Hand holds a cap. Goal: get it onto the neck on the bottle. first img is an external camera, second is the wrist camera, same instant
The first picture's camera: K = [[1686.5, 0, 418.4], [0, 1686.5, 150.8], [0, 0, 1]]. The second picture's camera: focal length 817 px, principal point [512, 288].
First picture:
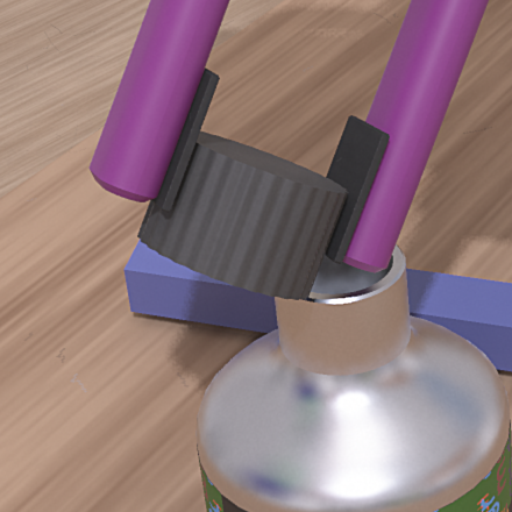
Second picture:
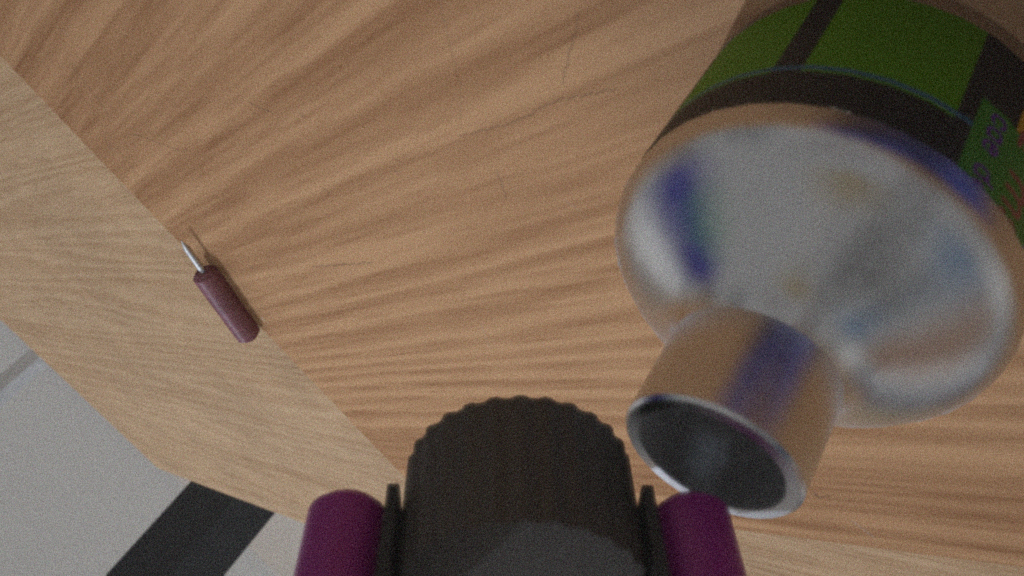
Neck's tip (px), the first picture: [338, 263]
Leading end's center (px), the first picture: [223, 265]
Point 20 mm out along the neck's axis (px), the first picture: [330, 174]
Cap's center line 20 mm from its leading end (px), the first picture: [261, 163]
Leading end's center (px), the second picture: [518, 474]
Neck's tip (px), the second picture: [709, 461]
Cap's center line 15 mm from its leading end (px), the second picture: [520, 561]
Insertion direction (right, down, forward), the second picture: [0.51, -0.67, 0.53]
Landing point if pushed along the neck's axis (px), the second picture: [555, 416]
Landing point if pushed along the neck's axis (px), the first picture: [230, 316]
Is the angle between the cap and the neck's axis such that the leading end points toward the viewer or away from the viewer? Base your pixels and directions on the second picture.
Away
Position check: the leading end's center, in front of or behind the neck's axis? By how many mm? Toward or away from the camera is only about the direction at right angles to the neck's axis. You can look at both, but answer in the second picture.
Behind, 12.6 mm
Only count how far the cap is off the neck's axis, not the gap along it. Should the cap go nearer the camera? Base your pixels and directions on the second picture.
Yes
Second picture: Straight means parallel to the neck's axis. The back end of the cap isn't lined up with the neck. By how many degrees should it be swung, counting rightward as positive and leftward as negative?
-28°
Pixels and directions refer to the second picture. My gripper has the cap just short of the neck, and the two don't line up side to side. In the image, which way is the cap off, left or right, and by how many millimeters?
Left, 22.4 mm
